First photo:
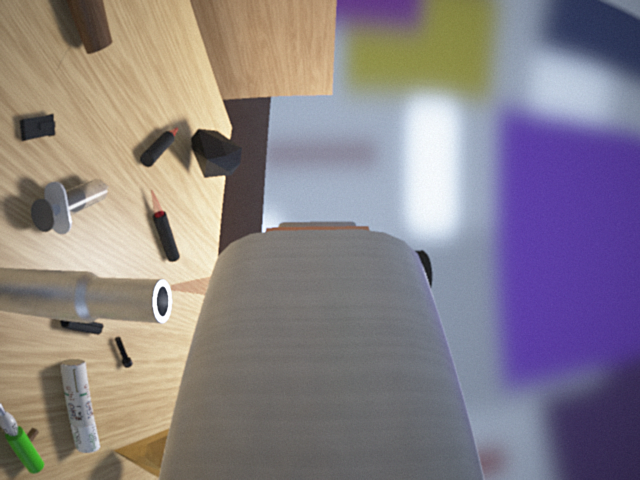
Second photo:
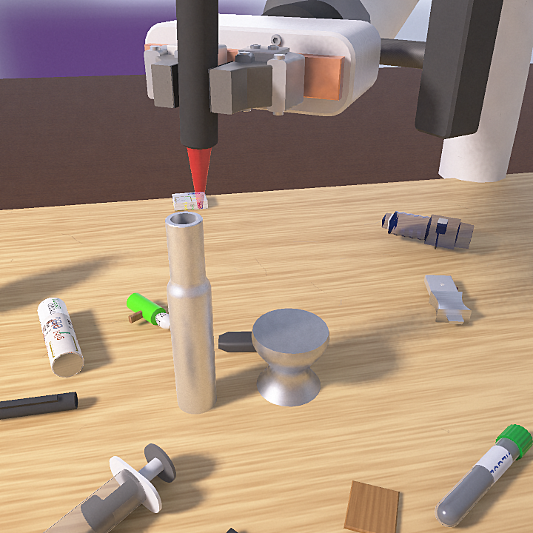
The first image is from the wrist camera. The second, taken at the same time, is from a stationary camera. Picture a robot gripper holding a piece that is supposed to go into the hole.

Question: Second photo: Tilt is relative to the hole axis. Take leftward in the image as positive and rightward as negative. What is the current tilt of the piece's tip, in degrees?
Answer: 2.1°
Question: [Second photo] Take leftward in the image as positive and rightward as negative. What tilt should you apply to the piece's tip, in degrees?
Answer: -2.1°
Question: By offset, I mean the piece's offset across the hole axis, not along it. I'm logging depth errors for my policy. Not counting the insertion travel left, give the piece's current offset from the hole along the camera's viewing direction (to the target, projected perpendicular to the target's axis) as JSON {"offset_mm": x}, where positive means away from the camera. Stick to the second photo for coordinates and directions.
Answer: {"offset_mm": -3.7}
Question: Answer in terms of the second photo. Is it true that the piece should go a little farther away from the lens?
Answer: Yes
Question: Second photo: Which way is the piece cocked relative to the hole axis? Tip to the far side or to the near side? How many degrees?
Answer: far side, 2.4°
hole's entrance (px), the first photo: (162, 301)
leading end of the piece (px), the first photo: (171, 287)
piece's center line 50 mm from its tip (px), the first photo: (307, 281)
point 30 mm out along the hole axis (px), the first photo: (236, 303)
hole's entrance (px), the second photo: (183, 218)
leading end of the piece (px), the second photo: (200, 207)
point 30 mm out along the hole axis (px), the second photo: (179, 155)
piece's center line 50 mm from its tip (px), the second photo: (198, 95)
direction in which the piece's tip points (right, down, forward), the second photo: [-0.05, 0.85, 0.53]
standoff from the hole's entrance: 6.7 mm
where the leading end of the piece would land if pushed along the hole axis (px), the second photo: (200, 221)
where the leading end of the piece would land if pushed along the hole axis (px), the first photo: (155, 287)
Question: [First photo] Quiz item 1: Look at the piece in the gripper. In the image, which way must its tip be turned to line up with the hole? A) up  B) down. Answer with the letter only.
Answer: A
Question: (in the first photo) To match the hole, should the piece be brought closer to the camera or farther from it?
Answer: Farther
